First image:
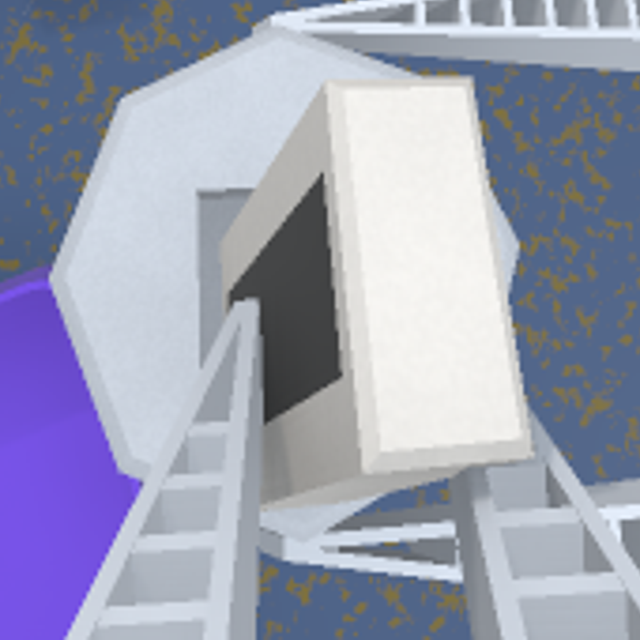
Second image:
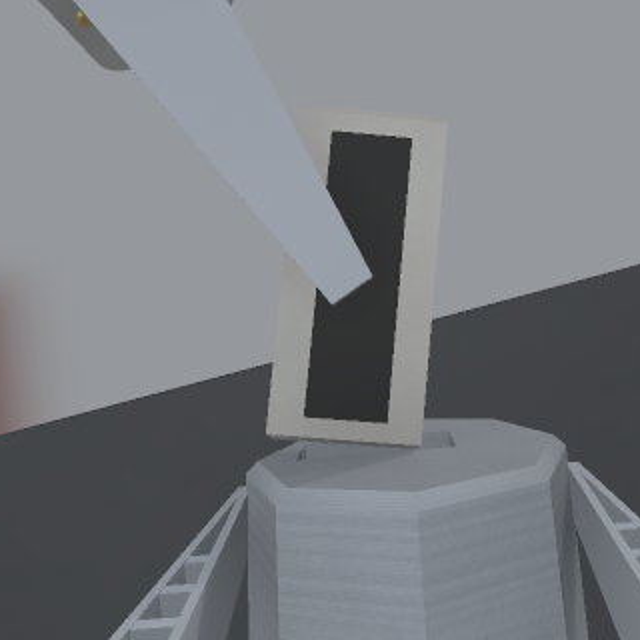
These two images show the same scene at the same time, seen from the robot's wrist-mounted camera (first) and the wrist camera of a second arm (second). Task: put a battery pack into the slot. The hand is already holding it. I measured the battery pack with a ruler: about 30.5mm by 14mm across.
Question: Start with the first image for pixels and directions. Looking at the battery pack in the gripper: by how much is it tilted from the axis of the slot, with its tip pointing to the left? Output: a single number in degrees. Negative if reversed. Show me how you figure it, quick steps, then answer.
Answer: Tip at [278, 368]
50 mm back along its center line: [376, 291]
If it were straight, that would be at [314, 390]
The difference has a component of 64.3 px to the right
At about 10.68 px/mm, that's 64.3 / 10.68 = 6.0 mm
Its rear end leans asin(6.0 / 50) = 7° that way, so its tip points to the left
So: +7
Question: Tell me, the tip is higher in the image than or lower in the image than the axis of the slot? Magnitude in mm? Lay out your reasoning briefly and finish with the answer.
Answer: Tip at [278, 368], slot at [257, 314]
Gap along the axis ≈ 3.1 mm
Pushed straight in, it lands at [276, 367]
Its miss has a component of 52.9 px toward the bottom of the picture
Scale that way ≈ 8.5 px/mm
Offset = 52.9 / 8.5 = 6.2 mm
So: lower, 6.2 mm
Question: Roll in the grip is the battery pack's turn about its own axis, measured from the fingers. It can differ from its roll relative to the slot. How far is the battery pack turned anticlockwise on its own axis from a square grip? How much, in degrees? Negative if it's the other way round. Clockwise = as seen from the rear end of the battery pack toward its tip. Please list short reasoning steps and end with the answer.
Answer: Across its tip, its midline runs from [270, 252] to [286, 496]
Square in the fingers, that would run from [274, 252] to [282, 497]
So it's rolled about 2° anticlockwise
So: +2
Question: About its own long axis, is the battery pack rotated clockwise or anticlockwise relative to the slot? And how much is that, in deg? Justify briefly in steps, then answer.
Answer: Across its tip, its midline runs from [270, 252] to [286, 496]
Matched to the slot, that would run from [270, 252] to [286, 496]
So it's rolled about 0°
So: 0 degrees
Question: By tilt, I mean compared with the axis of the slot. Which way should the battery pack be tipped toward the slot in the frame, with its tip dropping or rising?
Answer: rising
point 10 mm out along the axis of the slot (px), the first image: [261, 314]
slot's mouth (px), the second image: [377, 444]
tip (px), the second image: [345, 434]
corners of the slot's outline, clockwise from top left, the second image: [305, 443], [448, 430], [456, 446], [296, 460]
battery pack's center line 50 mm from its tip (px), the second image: [367, 193]
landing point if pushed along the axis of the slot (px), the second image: [346, 449]
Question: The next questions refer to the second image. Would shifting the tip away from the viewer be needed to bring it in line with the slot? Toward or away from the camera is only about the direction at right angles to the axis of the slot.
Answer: yes
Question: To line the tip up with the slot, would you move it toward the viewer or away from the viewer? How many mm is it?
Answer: away, 2.0 mm
